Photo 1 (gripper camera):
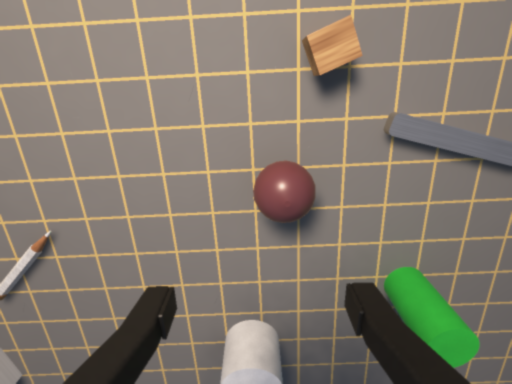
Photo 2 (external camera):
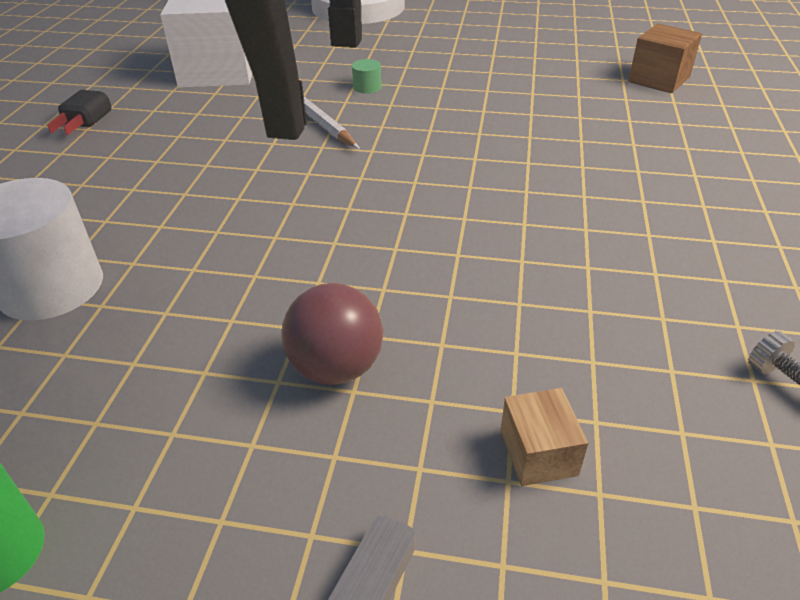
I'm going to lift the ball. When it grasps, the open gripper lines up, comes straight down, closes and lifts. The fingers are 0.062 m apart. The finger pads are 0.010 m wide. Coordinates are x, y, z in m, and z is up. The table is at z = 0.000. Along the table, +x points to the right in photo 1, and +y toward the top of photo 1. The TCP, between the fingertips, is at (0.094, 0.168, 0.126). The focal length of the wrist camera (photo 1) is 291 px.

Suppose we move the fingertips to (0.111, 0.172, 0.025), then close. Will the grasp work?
Yes

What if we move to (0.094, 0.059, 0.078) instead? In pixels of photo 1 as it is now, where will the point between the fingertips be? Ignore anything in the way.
(258, 380)
